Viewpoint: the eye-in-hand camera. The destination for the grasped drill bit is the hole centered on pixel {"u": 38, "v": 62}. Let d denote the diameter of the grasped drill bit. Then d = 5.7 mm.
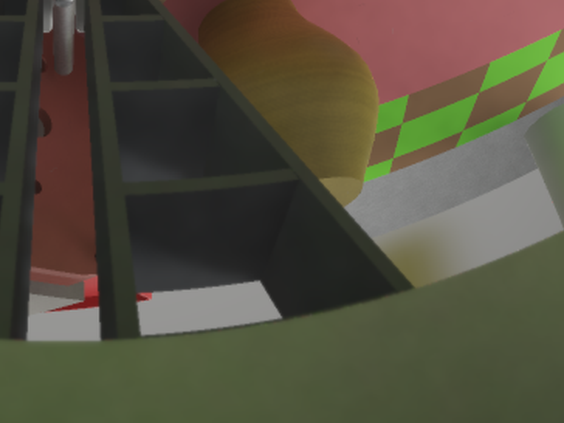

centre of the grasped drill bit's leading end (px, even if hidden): (63, 68)
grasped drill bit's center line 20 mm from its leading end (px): (63, 30)
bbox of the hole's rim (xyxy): [29, 54, 46, 71]
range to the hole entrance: 17.2 cm
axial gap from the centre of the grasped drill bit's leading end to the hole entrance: 2.6 mm
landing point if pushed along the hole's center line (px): (58, 72)
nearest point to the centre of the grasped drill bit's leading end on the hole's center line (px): (42, 58)

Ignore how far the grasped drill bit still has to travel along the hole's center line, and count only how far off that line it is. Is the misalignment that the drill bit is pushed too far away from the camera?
Yes

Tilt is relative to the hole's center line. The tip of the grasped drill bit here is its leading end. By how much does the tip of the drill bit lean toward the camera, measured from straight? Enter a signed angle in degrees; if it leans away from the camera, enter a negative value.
-25°

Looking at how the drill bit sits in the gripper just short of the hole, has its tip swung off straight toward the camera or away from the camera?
Its tip has swung 25° away from the camera.

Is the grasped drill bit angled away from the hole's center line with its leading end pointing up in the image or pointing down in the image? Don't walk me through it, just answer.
down

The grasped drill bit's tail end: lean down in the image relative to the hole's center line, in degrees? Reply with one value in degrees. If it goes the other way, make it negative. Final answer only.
-24
